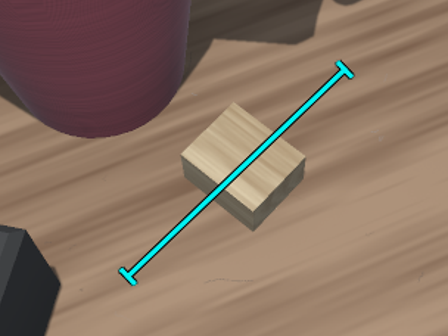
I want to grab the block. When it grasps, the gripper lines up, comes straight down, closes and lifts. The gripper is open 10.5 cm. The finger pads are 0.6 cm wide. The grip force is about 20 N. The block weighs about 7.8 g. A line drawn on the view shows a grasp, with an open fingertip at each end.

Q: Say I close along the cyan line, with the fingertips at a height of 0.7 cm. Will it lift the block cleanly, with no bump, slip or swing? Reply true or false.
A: true
